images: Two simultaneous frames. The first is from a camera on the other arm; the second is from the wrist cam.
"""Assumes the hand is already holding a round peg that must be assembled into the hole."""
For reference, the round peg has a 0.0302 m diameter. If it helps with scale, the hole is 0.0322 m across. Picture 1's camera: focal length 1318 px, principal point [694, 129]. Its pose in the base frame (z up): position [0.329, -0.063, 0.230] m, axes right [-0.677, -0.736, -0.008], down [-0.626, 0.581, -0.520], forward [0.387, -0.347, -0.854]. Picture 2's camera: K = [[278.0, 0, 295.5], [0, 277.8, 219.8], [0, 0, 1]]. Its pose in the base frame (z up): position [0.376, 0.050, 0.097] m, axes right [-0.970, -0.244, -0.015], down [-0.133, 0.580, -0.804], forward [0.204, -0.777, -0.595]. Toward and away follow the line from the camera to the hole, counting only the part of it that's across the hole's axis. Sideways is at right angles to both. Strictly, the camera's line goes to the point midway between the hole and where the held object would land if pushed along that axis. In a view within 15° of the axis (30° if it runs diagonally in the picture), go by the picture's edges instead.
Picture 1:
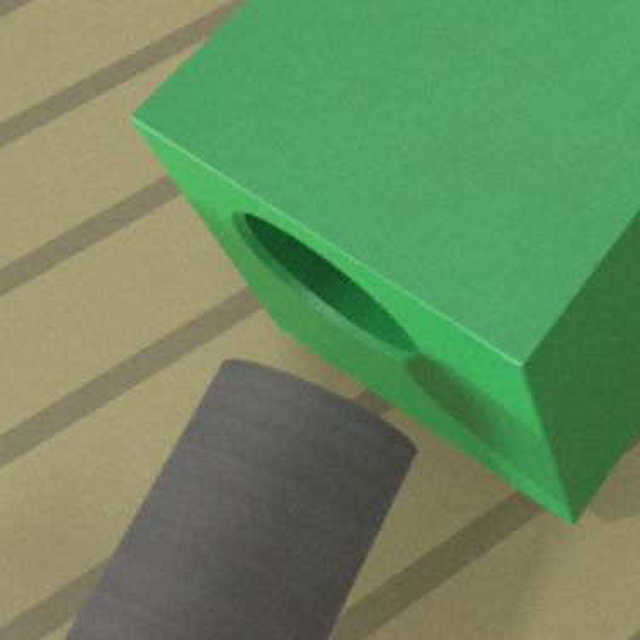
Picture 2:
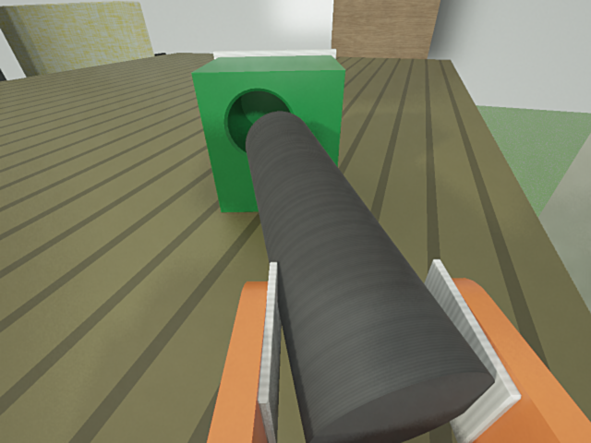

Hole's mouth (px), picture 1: [326, 290]
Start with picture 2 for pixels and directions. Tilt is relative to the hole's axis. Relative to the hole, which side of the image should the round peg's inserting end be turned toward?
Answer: Right
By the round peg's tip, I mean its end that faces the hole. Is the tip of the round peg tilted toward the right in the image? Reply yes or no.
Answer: no
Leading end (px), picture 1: [320, 409]
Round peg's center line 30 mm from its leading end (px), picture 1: [211, 616]
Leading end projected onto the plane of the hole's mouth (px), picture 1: [382, 333]
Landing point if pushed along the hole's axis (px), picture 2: [280, 135]
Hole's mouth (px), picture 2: [260, 127]
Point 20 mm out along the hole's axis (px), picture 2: [256, 142]
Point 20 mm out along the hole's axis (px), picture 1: [231, 401]
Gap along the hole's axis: 1.4 cm
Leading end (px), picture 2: [279, 145]
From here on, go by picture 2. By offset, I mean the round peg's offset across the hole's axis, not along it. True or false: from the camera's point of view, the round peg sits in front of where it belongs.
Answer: False
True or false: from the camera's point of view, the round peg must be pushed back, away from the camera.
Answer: False
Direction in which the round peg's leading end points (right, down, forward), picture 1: [0.35, -0.82, 0.46]
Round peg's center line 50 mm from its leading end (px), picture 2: [306, 207]
